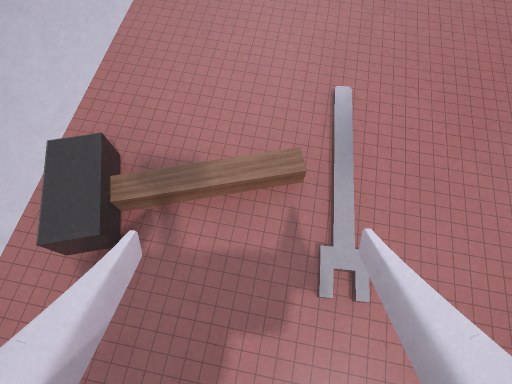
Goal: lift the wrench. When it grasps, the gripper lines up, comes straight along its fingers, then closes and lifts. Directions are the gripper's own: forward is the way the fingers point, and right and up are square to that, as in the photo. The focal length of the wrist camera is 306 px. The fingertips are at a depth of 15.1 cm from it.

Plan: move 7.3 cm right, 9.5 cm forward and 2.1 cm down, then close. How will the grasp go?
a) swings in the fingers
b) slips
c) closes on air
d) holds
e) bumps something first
d
